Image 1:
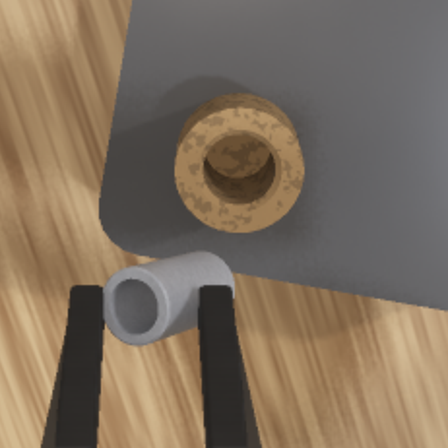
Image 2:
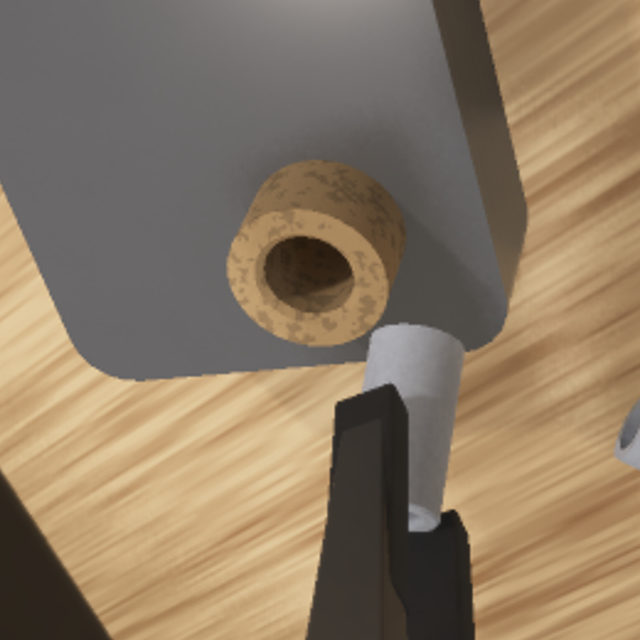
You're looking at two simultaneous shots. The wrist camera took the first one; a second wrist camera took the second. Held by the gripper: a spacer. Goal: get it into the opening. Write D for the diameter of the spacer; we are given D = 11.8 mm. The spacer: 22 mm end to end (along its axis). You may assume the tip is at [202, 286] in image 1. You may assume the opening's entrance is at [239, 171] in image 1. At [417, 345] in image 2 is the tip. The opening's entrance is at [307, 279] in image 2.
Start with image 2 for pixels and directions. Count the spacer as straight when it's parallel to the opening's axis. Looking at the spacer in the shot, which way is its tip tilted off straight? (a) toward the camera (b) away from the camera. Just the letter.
a
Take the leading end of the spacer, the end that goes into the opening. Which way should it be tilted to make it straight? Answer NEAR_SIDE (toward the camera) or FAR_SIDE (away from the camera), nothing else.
FAR_SIDE
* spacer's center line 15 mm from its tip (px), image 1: [158, 299]
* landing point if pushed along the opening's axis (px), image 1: [203, 261]
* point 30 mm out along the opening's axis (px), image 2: [246, 424]
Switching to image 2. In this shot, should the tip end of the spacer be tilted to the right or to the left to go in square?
It should be tilted to the right.
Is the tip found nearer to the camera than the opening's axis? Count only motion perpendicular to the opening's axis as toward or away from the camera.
yes
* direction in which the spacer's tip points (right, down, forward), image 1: [0.48, -0.06, 0.87]
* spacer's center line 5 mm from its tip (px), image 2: [411, 381]
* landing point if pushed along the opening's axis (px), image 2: [435, 286]
